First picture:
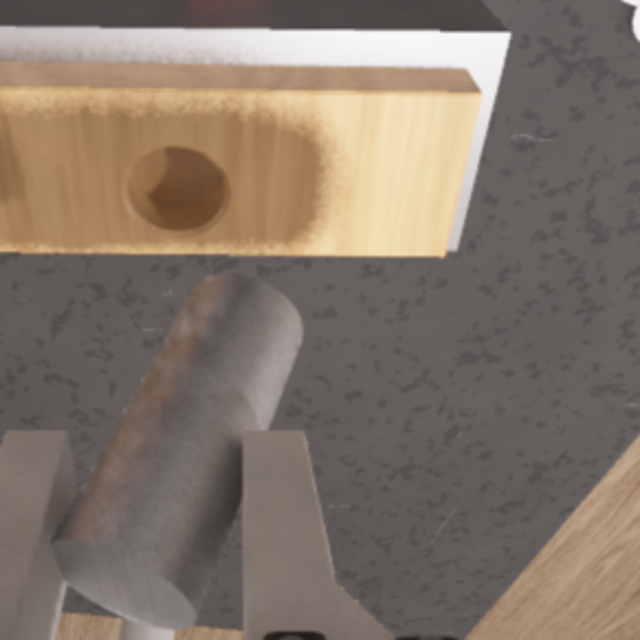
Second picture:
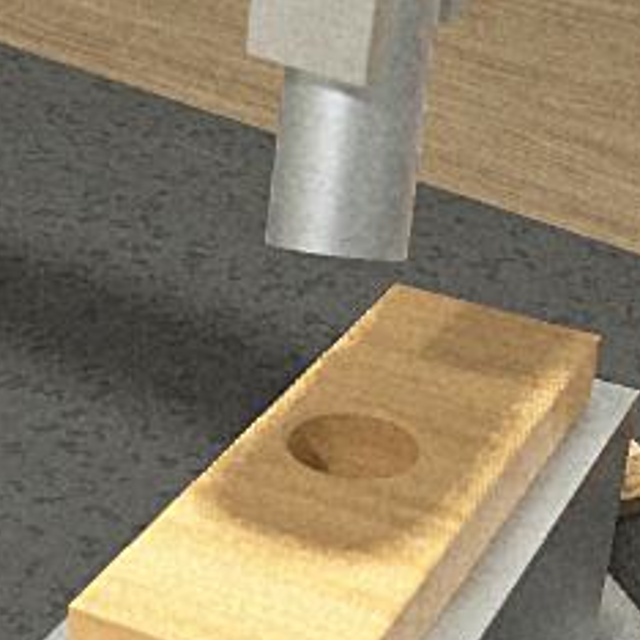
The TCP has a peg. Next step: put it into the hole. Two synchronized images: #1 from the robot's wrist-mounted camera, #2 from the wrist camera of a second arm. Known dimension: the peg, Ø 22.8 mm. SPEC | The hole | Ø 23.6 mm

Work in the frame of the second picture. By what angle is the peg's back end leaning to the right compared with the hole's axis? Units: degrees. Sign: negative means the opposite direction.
+2
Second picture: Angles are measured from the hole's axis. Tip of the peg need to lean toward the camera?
No
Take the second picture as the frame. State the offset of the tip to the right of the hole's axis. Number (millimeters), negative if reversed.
-6.1
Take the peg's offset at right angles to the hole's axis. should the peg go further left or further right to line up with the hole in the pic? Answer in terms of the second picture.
further right
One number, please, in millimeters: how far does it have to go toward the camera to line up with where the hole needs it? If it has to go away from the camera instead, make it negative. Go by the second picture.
-15.0 mm
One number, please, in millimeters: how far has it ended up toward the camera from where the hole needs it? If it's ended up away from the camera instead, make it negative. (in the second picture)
+15.0 mm
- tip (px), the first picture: (245, 318)
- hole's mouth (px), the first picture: (175, 193)
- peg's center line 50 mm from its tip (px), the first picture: (128, 568)
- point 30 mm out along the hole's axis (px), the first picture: (165, 272)
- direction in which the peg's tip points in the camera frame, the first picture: [0.34, -0.64, 0.69]
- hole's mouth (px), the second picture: (354, 440)
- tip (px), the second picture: (335, 250)
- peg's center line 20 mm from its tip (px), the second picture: (351, 124)
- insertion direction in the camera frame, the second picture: [-0.05, 0.87, 0.49]
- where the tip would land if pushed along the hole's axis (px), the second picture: (315, 481)
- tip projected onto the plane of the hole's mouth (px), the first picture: (243, 195)
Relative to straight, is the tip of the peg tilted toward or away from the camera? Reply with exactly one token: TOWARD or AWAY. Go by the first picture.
TOWARD
